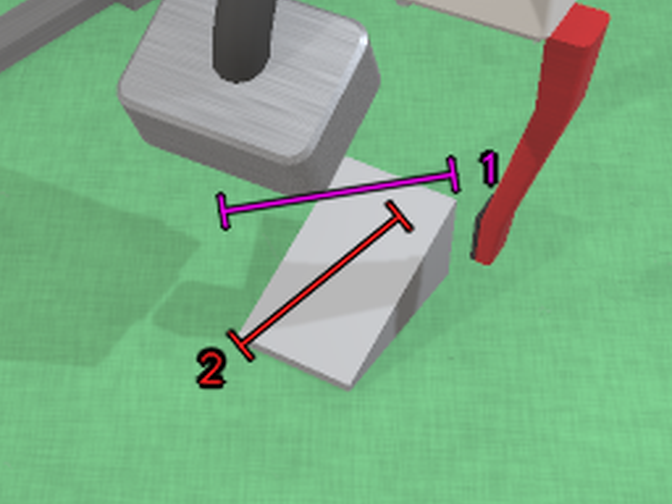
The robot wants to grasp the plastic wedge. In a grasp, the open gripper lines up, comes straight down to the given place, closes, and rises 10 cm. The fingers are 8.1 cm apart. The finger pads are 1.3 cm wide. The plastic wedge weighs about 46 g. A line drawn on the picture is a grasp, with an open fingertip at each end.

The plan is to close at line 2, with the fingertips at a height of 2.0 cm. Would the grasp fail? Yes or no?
Yes
